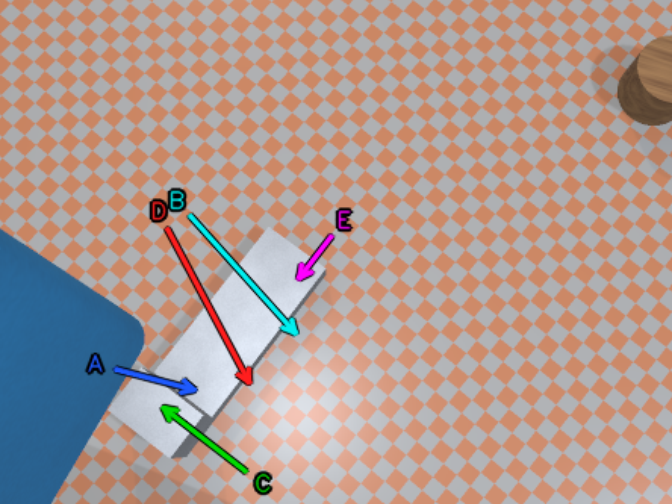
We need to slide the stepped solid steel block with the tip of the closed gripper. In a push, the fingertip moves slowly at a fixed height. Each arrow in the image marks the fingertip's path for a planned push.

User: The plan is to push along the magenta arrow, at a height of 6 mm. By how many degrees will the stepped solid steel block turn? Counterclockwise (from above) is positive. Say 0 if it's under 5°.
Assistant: 0
